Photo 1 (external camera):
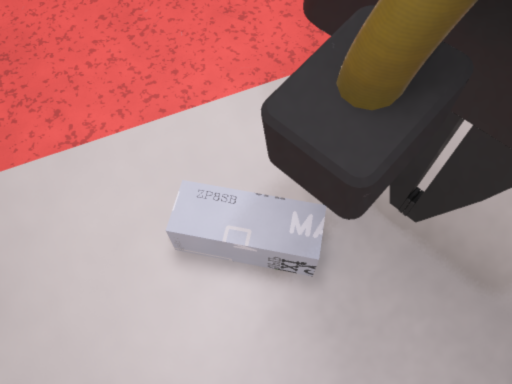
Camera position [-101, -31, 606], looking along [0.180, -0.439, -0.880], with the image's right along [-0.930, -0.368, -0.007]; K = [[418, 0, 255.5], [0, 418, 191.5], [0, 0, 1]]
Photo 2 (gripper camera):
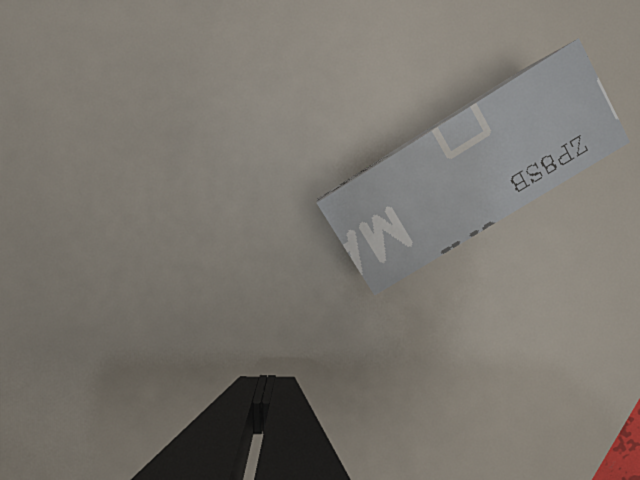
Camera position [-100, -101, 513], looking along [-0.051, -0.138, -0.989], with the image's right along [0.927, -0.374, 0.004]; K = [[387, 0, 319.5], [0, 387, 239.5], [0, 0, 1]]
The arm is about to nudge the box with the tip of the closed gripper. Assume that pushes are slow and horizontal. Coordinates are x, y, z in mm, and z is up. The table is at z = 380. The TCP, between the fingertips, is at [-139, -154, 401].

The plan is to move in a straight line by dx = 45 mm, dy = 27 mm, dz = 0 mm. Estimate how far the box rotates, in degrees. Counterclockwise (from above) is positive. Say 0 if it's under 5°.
0

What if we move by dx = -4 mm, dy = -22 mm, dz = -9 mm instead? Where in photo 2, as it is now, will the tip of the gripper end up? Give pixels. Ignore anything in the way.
[287, 436]

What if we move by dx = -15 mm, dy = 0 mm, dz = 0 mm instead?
[224, 406]
